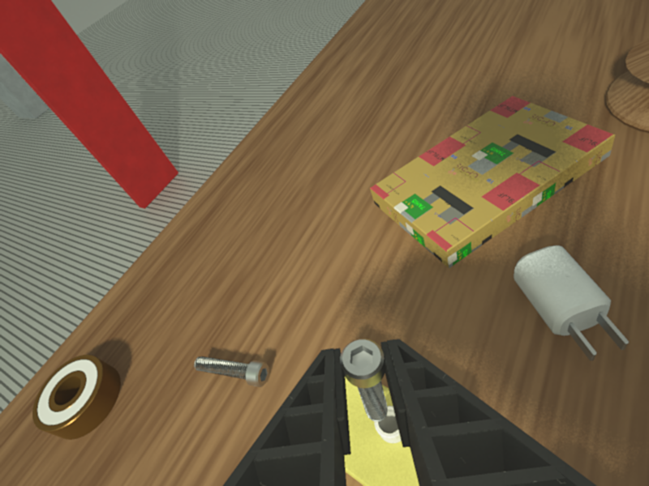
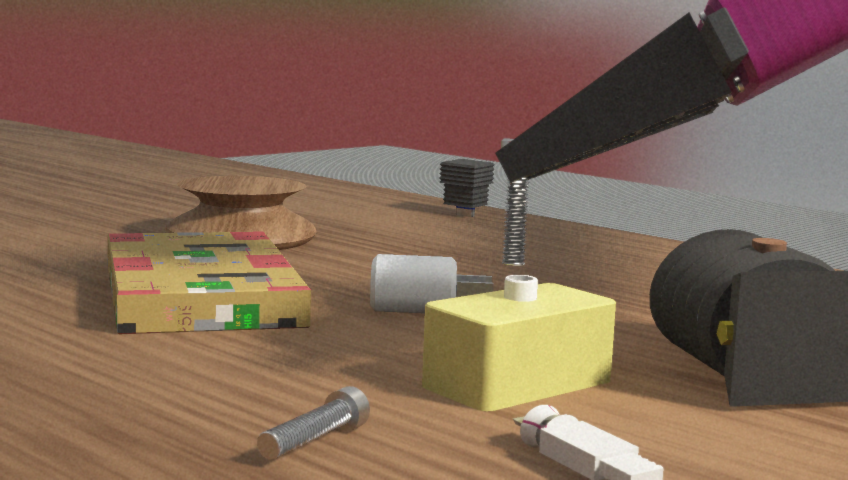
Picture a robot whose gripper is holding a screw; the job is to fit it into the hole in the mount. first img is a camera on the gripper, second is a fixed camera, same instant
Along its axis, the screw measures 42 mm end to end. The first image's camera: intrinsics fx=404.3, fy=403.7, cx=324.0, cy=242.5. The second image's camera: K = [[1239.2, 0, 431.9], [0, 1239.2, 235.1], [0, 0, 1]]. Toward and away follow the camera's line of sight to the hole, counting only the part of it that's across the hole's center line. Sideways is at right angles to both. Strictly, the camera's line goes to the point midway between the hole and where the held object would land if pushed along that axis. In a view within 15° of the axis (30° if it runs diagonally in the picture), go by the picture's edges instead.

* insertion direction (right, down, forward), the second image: [-0.04, 0.98, 0.18]
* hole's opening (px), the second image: [521, 278]
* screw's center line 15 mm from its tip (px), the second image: [515, 219]
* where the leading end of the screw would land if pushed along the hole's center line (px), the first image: [379, 415]
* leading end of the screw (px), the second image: [513, 264]
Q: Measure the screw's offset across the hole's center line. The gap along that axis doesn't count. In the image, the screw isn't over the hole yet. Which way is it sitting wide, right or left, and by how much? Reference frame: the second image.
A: Left, 2.9 mm
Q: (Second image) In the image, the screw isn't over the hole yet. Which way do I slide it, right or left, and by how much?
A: Right, 2.9 mm
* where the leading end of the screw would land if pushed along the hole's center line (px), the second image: [512, 279]
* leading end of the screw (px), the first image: [376, 410]
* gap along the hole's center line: 5.2 mm
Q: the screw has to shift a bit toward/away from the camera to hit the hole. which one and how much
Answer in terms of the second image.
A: away, 2.8 mm
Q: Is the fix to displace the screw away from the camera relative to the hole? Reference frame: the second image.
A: Yes
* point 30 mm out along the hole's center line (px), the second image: [526, 189]
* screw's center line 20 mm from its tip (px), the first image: [370, 387]
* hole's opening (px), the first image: [389, 421]
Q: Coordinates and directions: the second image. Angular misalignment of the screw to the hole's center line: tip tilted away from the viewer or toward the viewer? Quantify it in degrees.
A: toward, 6.1°
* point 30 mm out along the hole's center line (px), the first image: [371, 390]
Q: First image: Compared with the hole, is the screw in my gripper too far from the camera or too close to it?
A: It's too far from the camera.
